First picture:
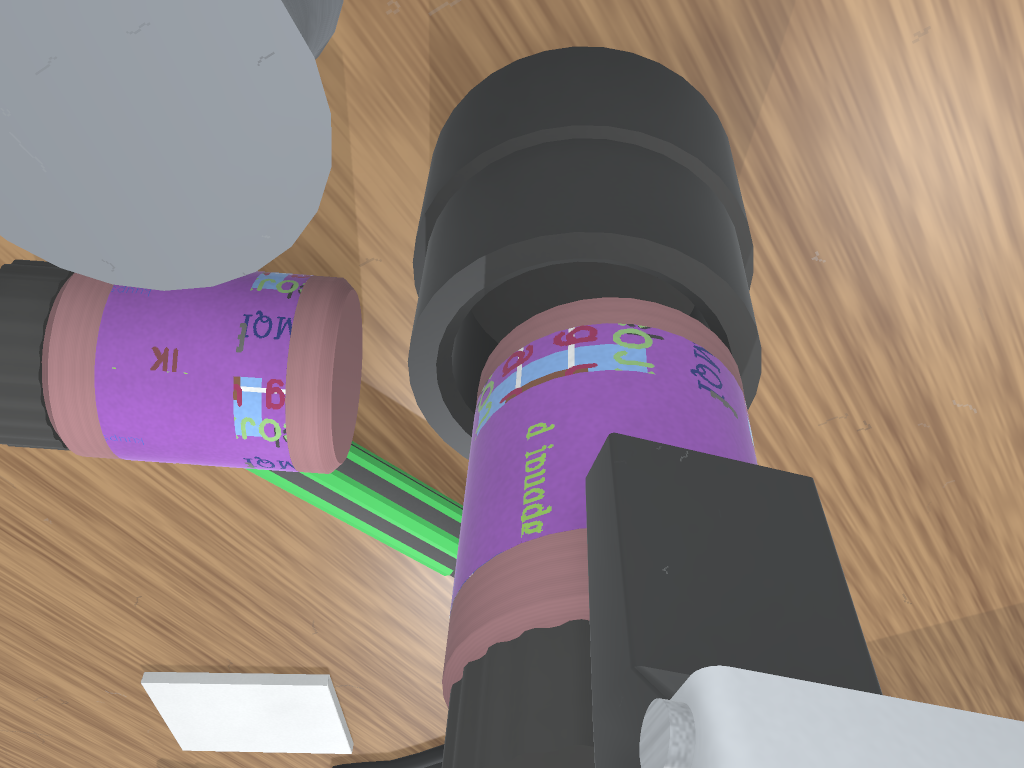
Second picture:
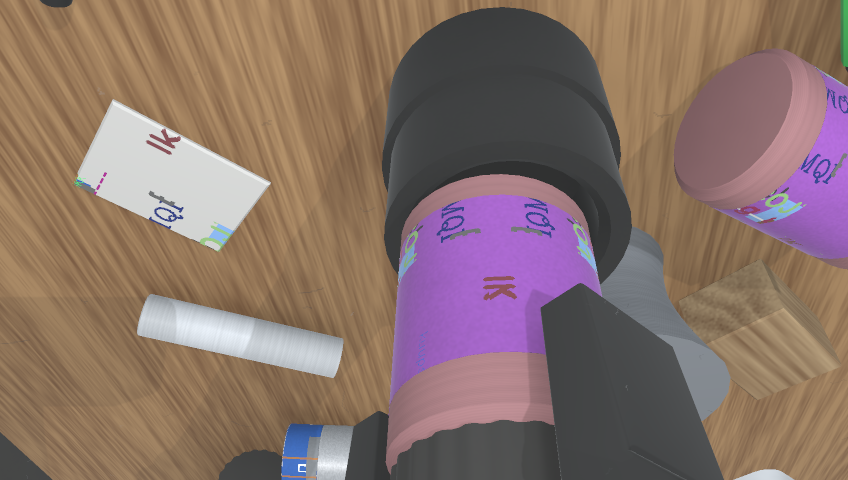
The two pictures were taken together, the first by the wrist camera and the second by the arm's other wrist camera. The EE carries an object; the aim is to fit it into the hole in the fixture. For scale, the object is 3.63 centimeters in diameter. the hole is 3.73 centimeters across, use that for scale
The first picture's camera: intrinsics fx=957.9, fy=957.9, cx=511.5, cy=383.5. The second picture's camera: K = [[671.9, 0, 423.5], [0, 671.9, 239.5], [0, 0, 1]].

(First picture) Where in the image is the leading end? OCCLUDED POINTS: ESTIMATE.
[608, 393]

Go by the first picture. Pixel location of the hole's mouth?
[582, 377]

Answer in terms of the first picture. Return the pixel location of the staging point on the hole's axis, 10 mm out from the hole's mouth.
[583, 429]

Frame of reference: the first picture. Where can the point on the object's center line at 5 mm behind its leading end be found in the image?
[609, 418]

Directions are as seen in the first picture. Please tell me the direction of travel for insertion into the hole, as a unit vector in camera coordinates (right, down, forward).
[0.04, -0.69, 0.72]

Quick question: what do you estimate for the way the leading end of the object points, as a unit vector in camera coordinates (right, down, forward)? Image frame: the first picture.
[0.06, -0.67, 0.74]

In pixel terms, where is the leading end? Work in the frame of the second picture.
[493, 237]

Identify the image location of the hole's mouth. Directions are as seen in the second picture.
[506, 240]

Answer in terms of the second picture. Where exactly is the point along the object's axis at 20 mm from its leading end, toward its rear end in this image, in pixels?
[498, 319]

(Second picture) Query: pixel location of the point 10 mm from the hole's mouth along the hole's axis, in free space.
[509, 277]

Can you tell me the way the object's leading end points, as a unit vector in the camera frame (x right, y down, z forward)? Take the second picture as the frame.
[0.03, -0.72, 0.69]

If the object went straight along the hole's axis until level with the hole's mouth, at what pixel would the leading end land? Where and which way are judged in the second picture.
[493, 231]

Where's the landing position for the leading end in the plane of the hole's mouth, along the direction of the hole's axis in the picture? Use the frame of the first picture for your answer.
[608, 384]

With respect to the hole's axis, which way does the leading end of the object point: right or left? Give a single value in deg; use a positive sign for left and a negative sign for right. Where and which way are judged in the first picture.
-1

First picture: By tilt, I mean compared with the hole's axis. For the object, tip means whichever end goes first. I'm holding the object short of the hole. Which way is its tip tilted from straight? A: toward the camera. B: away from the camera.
B

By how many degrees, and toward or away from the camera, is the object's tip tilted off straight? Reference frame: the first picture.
2 degrees, away from the camera.

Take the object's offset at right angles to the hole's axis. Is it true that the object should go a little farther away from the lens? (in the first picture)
No

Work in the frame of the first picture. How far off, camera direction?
1.4 mm too far from the camera.

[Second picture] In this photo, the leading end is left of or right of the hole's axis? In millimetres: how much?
2.4 mm left

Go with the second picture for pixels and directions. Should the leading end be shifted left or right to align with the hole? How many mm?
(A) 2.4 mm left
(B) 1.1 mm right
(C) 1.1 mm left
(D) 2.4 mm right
D

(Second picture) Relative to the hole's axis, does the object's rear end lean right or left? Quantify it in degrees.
0 degrees
